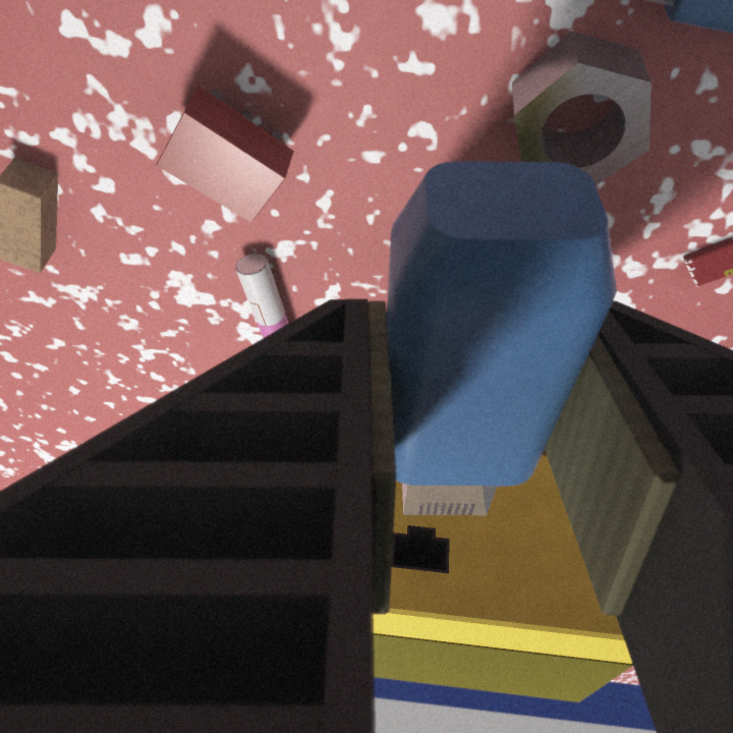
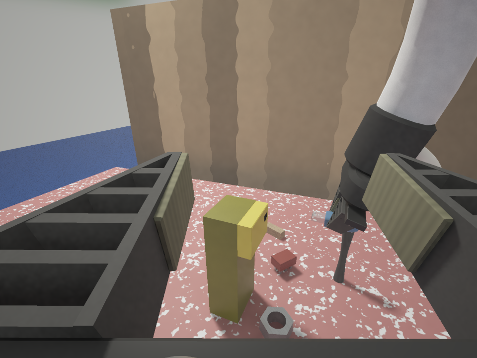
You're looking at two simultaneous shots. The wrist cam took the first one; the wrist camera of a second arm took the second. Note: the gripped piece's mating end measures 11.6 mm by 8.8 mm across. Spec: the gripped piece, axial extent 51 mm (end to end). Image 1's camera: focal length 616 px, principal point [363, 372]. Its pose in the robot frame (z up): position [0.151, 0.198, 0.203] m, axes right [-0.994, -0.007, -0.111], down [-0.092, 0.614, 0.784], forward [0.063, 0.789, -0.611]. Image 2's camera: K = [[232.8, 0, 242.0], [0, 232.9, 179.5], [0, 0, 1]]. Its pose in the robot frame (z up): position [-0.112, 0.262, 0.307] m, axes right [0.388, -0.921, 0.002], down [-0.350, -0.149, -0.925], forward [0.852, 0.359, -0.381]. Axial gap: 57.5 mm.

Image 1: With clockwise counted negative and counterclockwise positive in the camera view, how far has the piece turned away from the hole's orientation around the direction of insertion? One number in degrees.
+6°
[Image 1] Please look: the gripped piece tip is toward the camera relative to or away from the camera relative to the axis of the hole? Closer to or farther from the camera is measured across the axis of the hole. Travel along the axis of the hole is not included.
toward
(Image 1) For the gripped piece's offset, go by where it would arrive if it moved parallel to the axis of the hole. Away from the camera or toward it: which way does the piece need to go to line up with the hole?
away
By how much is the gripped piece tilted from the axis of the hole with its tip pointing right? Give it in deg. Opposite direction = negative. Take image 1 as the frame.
0
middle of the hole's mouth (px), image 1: [420, 552]
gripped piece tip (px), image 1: [442, 494]
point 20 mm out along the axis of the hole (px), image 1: [428, 515]
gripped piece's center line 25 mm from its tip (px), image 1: [467, 392]
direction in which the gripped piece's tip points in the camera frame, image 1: [-0.01, 0.61, 0.79]
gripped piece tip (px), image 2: [311, 215]
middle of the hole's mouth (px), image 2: [265, 216]
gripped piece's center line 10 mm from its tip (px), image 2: [320, 217]
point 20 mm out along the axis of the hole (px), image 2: [280, 219]
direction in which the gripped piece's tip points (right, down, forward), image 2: [-0.92, -0.15, 0.36]
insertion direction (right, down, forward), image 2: [-0.92, -0.15, 0.36]
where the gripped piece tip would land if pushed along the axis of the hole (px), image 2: [266, 206]
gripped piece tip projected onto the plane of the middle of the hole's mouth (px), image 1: [414, 615]
